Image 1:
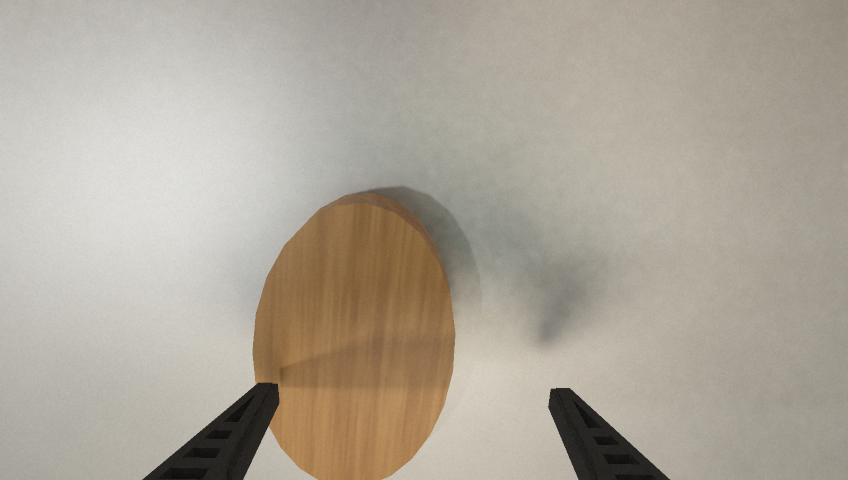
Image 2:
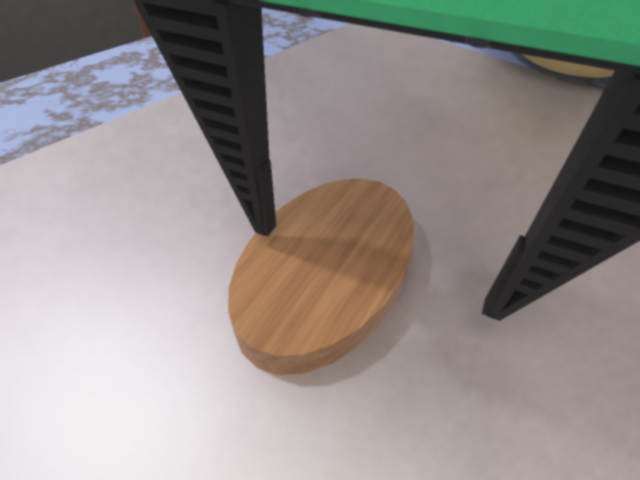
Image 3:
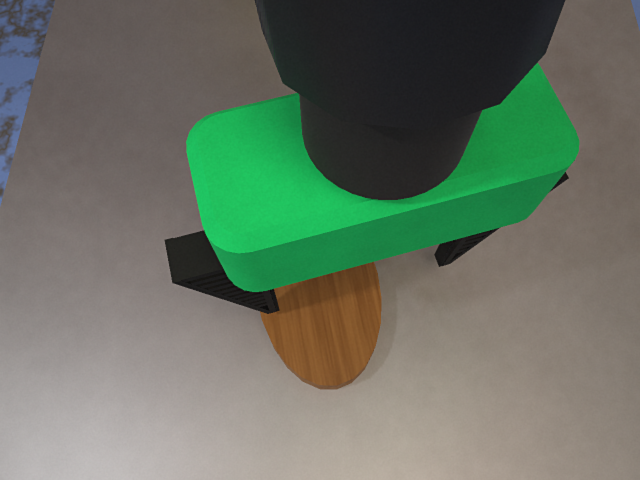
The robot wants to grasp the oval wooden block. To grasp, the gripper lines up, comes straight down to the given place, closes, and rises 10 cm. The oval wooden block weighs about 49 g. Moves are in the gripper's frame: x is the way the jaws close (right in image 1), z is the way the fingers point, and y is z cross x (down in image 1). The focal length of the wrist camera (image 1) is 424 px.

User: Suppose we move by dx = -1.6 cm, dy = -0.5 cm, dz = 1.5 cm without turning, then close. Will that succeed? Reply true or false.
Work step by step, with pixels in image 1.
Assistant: Open fingertips: [243, 351] and [491, 355]
Their height above the table: 0.7 cm
Way in: clear.
The fingers overlap it by 0.8 cm from their tips.
Width at the pads: 6.5 cm
Once gripped, the pads press on it head-on.
Weight: about 49 g
Center of mass: [356, 349], 0.2 cm horizontally from the middle of where it's gripped
The pads can hold that.
Answer: true
